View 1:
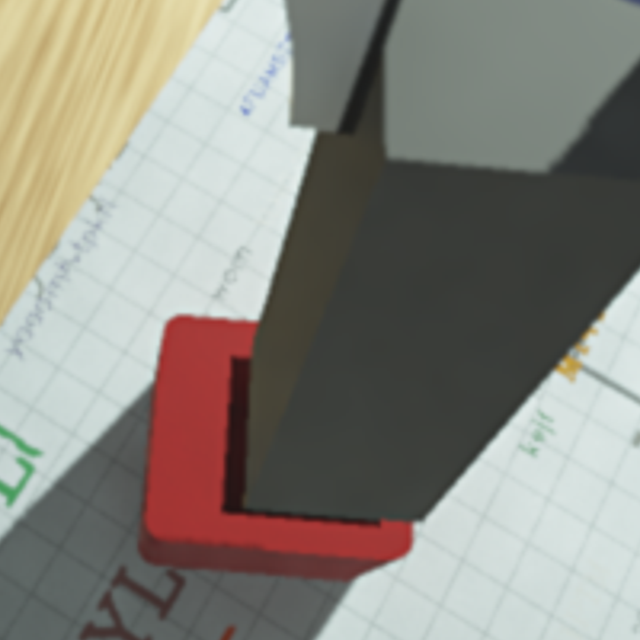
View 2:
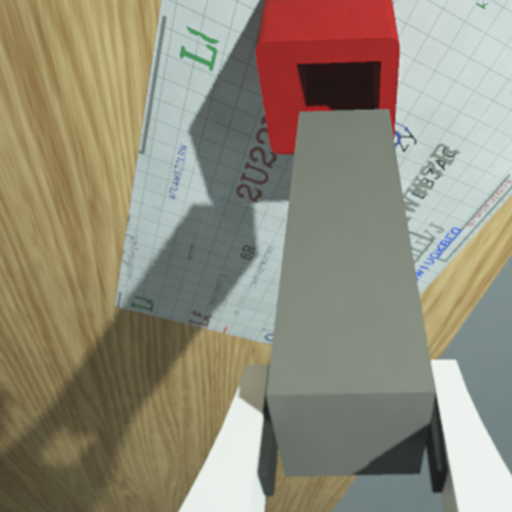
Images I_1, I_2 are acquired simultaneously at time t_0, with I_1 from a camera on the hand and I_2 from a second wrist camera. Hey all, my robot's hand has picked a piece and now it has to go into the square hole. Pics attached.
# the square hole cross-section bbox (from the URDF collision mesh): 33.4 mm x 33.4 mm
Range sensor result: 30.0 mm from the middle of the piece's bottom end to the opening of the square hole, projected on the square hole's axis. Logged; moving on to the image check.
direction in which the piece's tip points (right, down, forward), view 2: [-0.01, -0.75, 0.66]
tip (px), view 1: (334, 429)
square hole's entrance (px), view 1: (303, 439)
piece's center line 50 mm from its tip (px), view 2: (346, 227)

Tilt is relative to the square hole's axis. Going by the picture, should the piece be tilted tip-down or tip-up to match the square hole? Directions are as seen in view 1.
tip-up
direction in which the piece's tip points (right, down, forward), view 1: [-0.07, 0.52, 0.85]

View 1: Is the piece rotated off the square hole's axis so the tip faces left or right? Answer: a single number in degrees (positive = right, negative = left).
0
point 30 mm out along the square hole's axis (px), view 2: (340, 146)
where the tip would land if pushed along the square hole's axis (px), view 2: (343, 111)
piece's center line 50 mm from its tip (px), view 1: (386, 328)
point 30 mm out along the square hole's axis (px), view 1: (326, 411)
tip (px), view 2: (345, 153)
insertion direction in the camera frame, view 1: [-0.07, 0.40, 0.92]
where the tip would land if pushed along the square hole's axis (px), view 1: (310, 455)
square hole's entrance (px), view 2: (340, 103)

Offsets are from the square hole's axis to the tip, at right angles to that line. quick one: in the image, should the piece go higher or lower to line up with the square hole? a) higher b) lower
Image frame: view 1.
a

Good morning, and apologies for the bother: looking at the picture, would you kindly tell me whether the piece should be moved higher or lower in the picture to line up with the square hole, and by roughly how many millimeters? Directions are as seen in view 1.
Higher, by 3.4 mm
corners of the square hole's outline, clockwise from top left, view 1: (230, 355), (382, 369), (380, 527), (220, 513)
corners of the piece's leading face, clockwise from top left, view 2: (299, 111), (389, 109), (385, 190), (306, 193)

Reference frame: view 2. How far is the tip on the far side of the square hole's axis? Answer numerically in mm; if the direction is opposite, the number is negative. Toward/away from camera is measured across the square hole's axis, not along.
3.3

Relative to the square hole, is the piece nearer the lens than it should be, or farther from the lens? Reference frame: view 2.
Farther

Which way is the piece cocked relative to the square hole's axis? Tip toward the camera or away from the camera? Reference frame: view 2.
away
